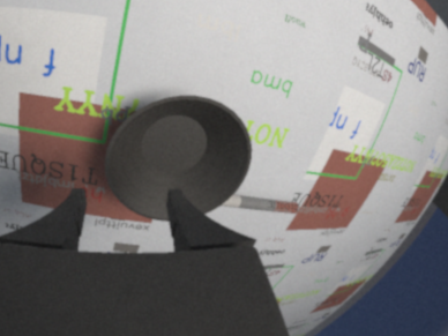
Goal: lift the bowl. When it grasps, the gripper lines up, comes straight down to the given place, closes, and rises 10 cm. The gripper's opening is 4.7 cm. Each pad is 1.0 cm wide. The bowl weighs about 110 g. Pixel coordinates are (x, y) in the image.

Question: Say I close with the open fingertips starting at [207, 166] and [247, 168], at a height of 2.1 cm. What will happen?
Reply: It swings in the fingers, since they grip too far from its center of mass.
